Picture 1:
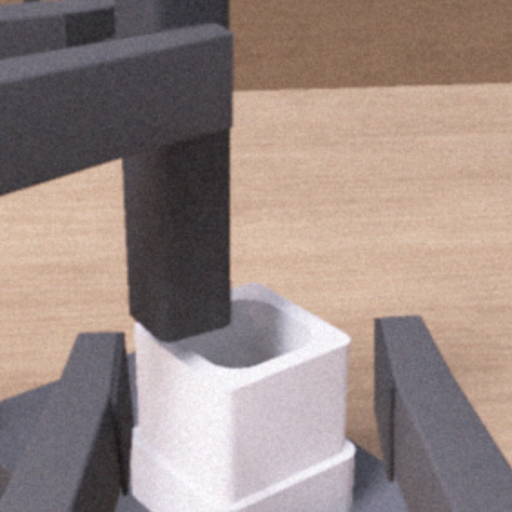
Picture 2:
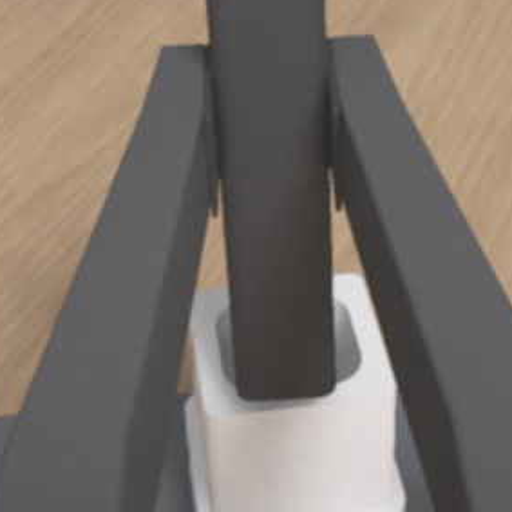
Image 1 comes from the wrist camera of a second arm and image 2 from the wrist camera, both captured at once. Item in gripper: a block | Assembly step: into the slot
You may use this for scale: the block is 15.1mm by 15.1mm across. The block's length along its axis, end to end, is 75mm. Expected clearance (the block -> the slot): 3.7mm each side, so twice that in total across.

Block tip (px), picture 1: (179, 318)
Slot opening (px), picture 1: (241, 332)
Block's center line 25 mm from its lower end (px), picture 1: (176, 190)
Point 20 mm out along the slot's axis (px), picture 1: (241, 236)
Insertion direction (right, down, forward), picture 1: [-0.01, 0.86, 0.52]
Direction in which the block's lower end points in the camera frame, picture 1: [-0.01, 0.87, 0.50]
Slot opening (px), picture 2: (287, 341)
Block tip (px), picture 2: (285, 366)
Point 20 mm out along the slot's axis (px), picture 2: (284, 244)
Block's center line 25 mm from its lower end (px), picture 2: (278, 236)
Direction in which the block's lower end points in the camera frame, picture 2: [0.04, 0.86, 0.52]
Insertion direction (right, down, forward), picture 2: [0.02, 0.85, 0.52]
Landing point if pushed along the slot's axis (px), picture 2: (285, 396)
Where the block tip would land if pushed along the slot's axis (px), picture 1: (180, 348)
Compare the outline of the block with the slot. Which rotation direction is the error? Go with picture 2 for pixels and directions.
Clockwise
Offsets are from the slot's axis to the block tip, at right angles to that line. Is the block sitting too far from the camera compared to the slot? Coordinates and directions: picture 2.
No
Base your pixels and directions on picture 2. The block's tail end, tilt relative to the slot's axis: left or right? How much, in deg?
Left, 1°
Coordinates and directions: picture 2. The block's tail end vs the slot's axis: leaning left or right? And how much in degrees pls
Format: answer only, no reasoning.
Left, 1°
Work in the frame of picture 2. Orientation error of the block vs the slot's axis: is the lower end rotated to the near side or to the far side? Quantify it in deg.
0°
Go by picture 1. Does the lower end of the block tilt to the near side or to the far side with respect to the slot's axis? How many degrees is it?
Near side, 1°
